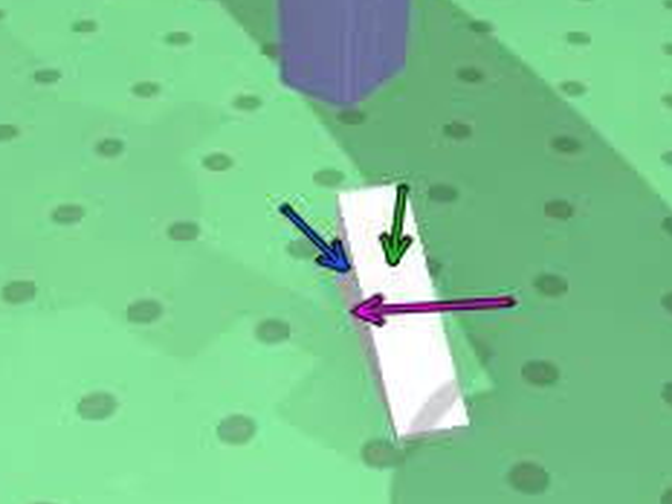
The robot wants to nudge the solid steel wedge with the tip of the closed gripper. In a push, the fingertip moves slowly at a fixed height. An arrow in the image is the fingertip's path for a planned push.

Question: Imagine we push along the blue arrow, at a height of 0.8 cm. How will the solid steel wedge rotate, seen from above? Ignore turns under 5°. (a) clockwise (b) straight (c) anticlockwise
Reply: b
